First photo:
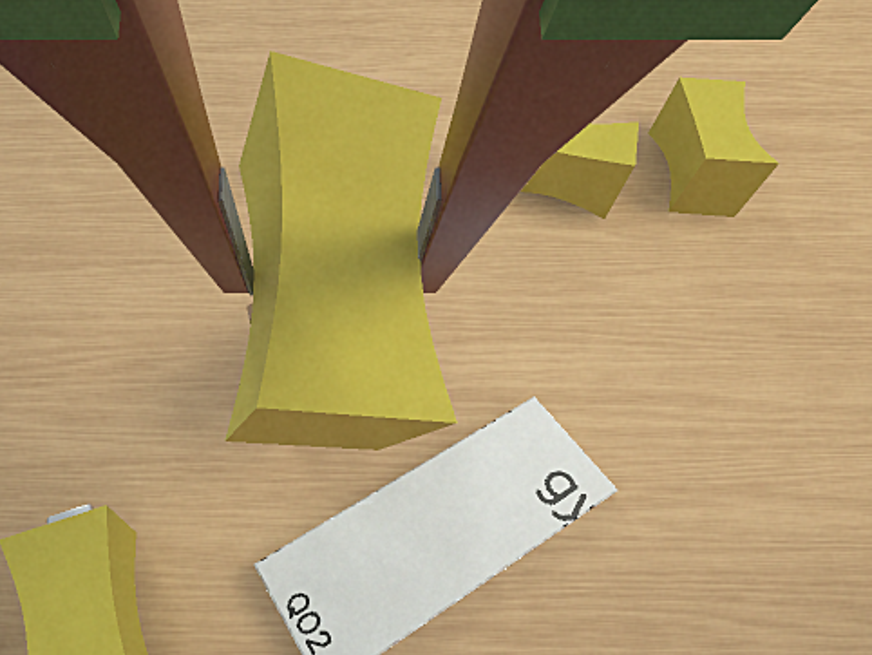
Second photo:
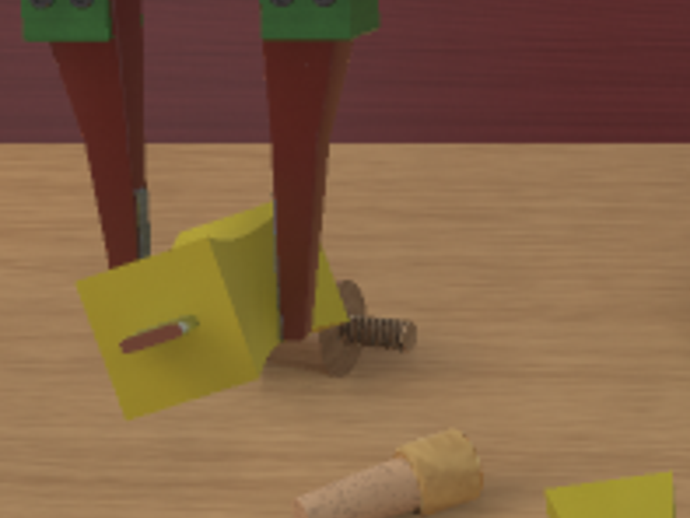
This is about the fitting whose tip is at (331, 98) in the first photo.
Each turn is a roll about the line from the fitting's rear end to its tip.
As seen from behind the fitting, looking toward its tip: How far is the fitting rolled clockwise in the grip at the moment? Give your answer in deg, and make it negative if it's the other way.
18
